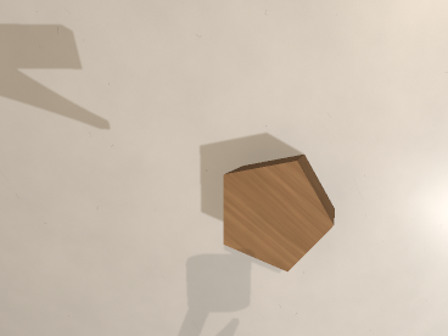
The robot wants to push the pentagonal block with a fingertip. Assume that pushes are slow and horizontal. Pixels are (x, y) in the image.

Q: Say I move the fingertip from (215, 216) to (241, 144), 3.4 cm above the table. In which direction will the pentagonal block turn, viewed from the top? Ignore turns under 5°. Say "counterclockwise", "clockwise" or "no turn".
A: clockwise
